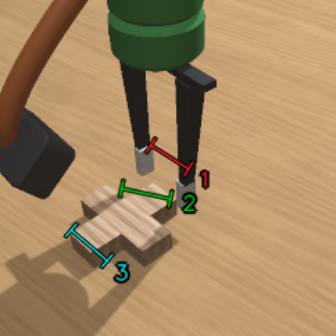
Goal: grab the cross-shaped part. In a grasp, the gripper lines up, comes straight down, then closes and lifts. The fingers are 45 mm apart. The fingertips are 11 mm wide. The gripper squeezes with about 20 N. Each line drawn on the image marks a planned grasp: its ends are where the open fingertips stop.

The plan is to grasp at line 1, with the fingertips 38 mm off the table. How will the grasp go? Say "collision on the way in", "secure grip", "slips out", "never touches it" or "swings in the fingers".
never touches it
